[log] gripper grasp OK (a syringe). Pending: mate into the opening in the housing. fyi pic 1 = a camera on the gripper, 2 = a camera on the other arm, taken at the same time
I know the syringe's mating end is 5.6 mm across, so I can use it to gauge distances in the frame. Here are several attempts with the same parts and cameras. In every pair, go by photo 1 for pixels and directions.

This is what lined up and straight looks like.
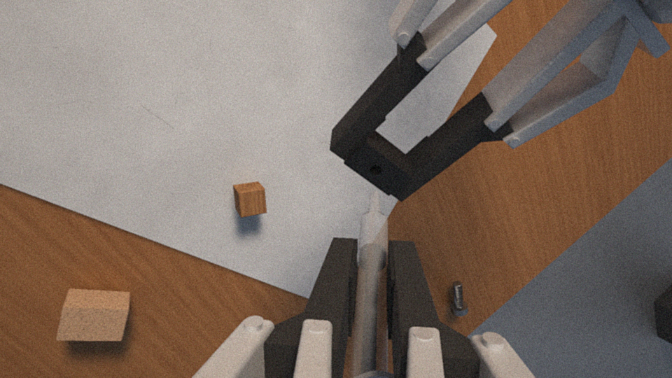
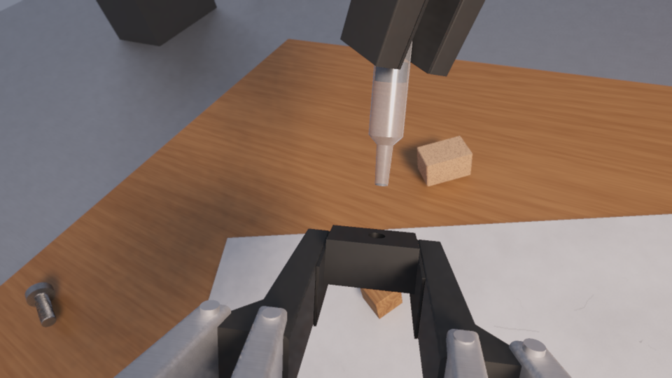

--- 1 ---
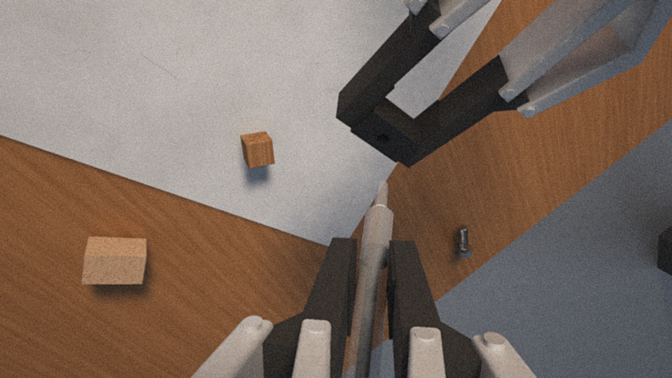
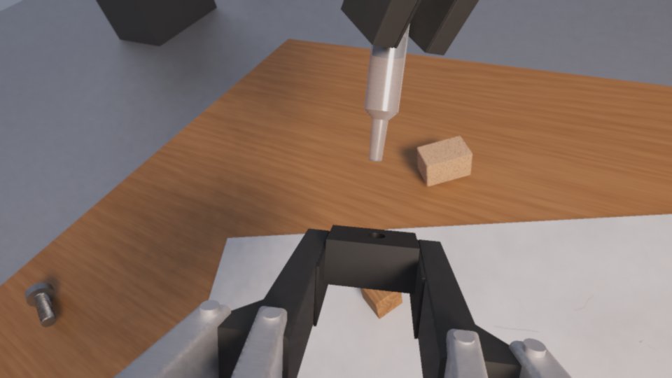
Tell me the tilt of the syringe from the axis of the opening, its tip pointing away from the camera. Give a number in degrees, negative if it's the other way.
1

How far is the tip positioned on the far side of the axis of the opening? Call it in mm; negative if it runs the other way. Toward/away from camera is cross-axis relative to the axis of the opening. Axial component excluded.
3.0
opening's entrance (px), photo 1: [383, 138]
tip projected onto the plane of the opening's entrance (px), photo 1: [385, 142]

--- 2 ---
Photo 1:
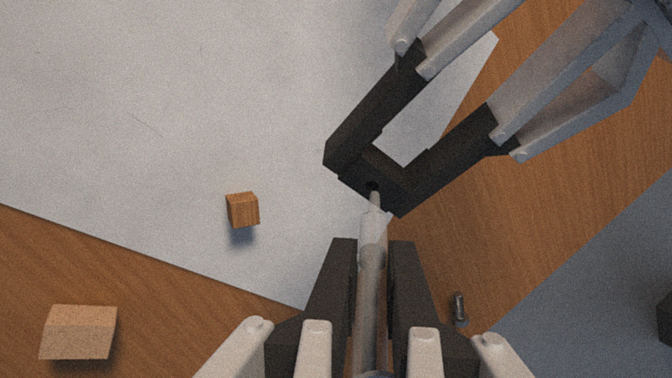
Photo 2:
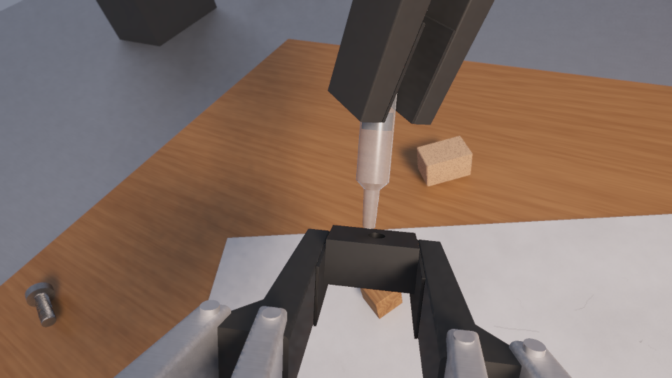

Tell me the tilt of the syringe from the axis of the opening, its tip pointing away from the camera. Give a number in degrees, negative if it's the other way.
0

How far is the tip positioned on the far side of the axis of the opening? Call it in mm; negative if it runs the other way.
3.2
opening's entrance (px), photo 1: [371, 186]
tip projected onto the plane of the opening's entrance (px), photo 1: [374, 191]

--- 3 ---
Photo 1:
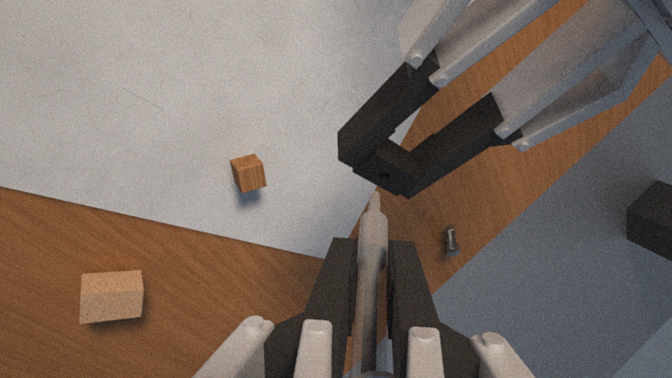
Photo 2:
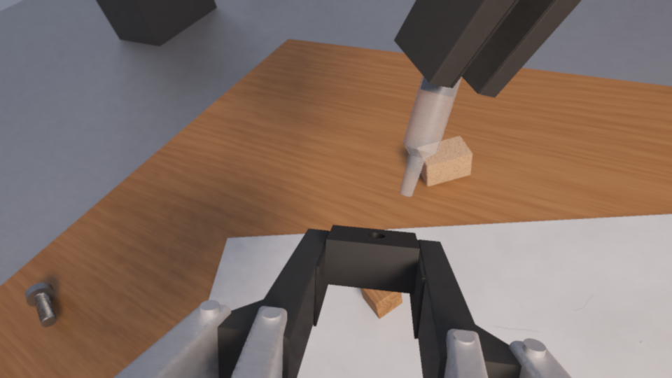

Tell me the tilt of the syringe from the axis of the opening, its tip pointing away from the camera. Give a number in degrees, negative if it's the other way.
12

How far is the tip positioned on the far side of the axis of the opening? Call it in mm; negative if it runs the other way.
-6.9
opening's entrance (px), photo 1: [384, 176]
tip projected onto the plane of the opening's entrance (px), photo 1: [373, 168]

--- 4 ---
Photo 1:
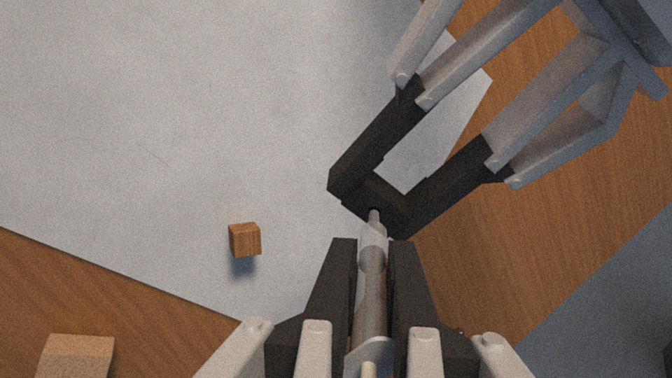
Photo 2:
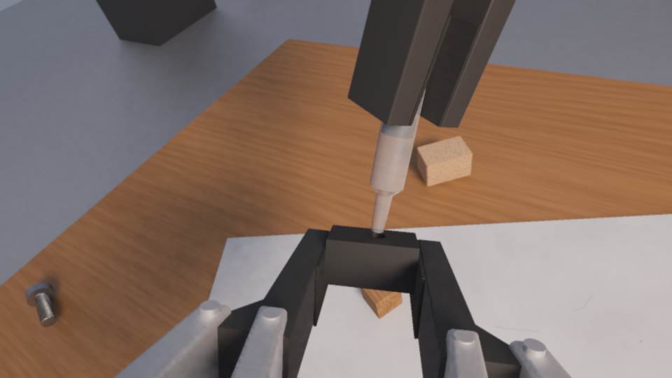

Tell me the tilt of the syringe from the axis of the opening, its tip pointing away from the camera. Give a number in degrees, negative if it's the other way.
9

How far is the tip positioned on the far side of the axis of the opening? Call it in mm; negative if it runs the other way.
-0.1
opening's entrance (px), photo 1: [373, 211]
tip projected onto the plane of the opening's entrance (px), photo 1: [374, 211]
